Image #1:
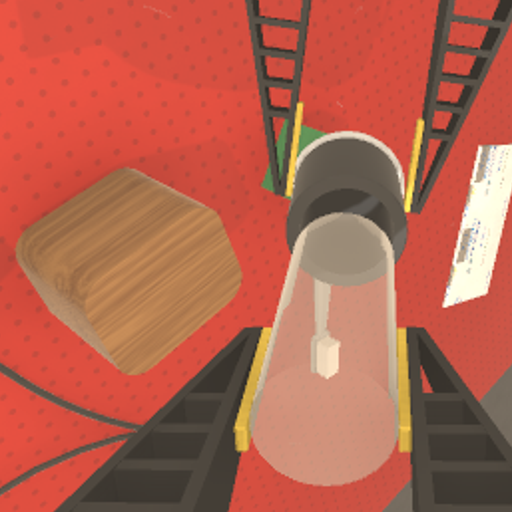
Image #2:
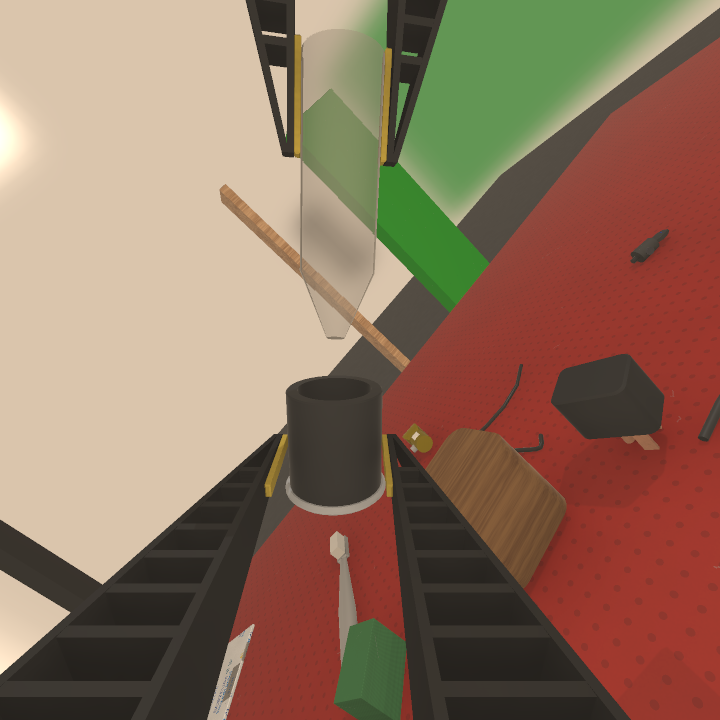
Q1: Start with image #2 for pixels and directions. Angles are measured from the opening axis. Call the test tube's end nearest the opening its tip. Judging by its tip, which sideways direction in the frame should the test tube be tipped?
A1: Right

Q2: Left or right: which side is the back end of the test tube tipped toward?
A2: Right

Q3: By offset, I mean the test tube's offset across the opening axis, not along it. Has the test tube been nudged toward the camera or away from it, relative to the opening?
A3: Toward it

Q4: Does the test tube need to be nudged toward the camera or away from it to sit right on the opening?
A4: Away from it
